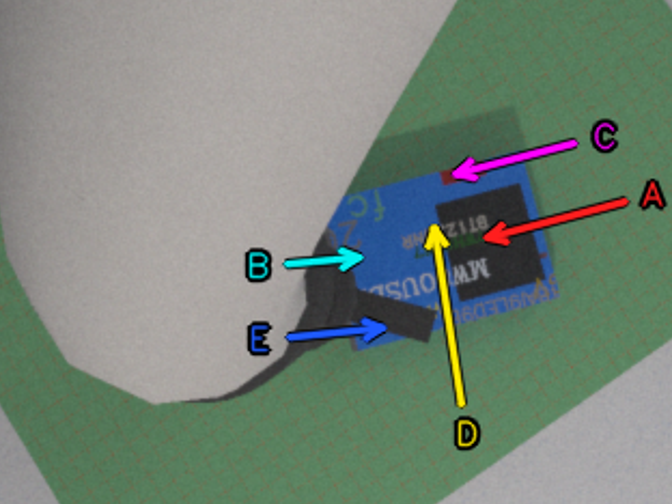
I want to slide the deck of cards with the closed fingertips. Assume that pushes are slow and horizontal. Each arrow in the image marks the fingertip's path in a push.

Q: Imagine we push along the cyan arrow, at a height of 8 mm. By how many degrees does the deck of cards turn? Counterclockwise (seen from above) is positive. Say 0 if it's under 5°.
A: 0
